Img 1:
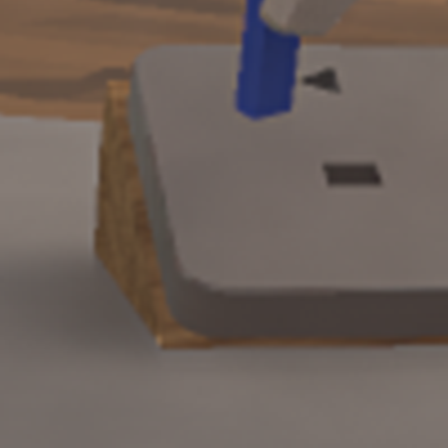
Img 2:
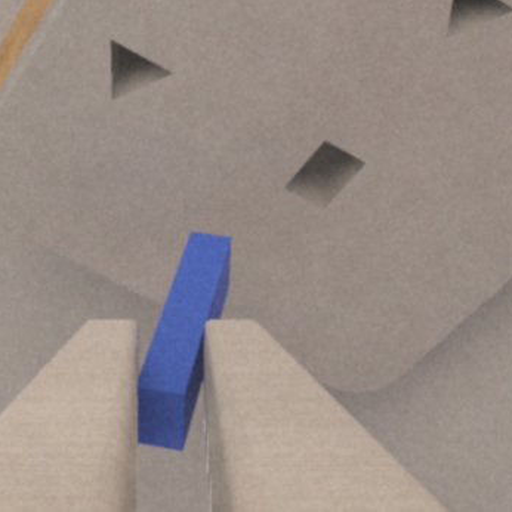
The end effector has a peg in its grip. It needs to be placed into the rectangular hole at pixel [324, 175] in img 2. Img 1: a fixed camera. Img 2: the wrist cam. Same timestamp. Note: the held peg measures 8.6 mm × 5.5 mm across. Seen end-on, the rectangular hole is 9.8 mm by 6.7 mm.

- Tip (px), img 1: [262, 110]
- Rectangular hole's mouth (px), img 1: [352, 175]
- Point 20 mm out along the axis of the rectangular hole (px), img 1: [367, 77]
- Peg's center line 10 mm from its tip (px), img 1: [269, 56]
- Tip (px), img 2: [210, 259]
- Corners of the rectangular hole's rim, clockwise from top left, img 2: [324, 140], [366, 162], [324, 209], [283, 187]
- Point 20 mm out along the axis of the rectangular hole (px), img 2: [330, 276]
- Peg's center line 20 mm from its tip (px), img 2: [178, 358]
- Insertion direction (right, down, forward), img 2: [0.10, -0.56, 0.82]
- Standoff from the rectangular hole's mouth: 8 mm
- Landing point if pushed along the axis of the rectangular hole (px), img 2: [213, 222]
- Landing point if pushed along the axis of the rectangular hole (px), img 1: [257, 148]
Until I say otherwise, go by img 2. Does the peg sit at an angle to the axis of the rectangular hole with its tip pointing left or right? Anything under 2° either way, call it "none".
Right
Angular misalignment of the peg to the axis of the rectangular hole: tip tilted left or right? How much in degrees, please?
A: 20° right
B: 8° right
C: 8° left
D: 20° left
B
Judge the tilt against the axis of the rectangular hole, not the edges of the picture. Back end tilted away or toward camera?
toward
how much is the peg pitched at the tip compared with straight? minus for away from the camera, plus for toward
-6°
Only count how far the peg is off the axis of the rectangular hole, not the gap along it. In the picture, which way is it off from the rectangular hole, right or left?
left
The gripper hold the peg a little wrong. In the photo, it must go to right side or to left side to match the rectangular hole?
Right side
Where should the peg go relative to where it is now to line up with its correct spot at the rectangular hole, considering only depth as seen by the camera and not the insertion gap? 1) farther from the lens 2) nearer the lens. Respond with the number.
2
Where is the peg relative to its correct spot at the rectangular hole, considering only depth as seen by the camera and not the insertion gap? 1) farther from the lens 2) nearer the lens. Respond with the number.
1
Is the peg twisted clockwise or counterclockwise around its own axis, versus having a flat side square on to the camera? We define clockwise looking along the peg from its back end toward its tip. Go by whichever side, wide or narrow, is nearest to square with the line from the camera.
Counterclockwise
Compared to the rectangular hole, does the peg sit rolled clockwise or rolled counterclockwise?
Counterclockwise
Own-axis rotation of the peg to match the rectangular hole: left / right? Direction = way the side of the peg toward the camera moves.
Right
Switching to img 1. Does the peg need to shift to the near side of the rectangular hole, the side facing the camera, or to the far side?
near
